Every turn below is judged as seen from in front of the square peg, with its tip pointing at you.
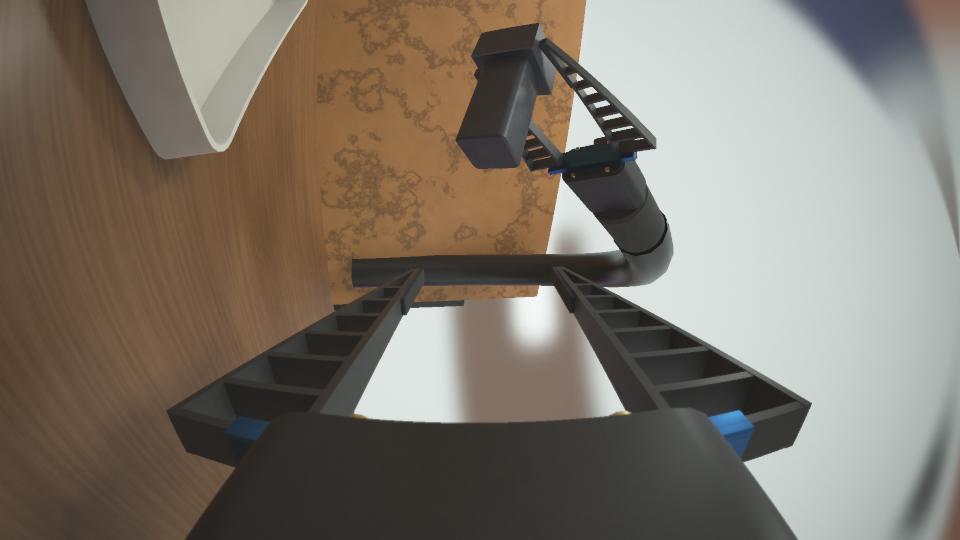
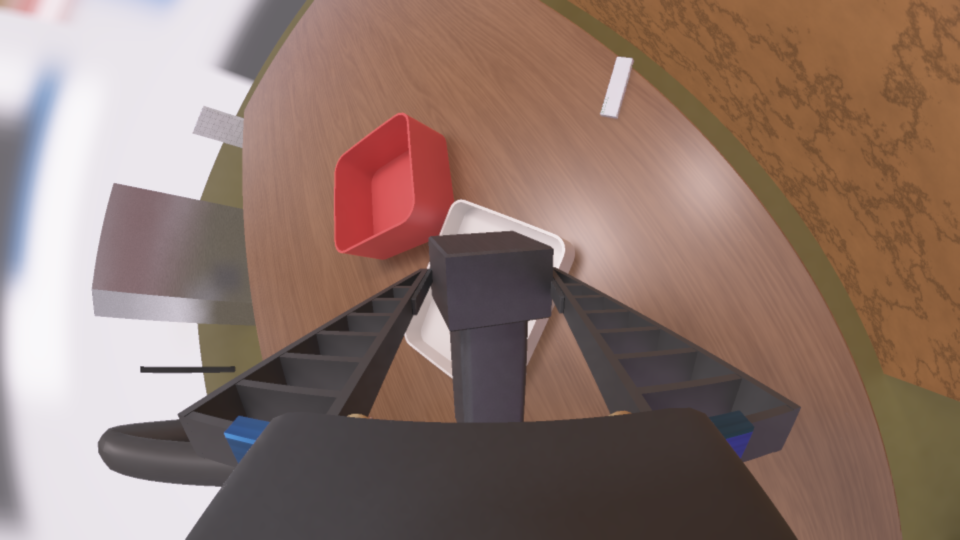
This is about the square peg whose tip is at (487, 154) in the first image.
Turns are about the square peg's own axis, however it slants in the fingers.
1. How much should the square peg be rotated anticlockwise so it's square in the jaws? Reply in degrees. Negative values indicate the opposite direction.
+17

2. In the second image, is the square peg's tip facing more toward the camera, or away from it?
away
